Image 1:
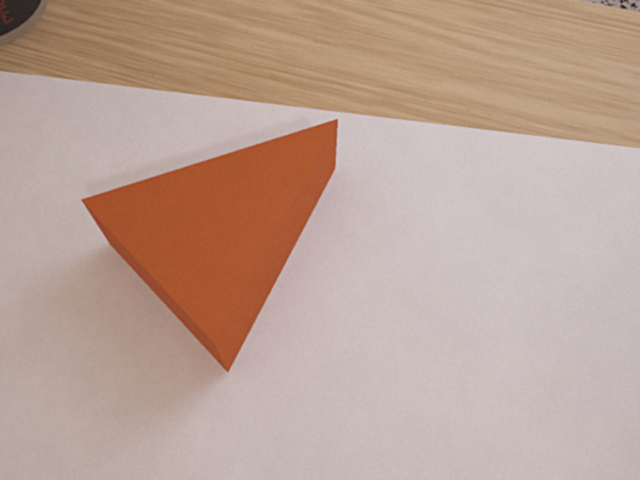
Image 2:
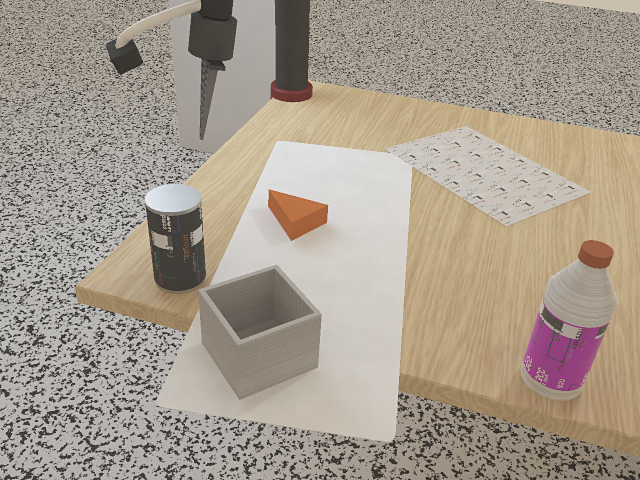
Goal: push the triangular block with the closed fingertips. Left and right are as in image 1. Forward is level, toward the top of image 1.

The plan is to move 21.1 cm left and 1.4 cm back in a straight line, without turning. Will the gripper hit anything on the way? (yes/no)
yes
